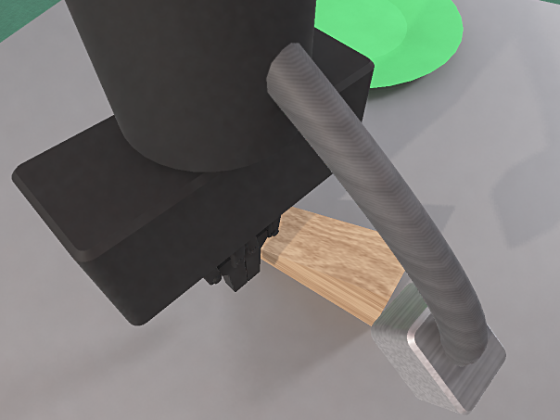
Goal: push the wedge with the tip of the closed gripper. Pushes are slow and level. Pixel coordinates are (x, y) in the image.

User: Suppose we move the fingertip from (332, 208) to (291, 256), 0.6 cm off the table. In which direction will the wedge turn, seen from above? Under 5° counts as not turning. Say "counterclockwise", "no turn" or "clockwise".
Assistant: counterclockwise
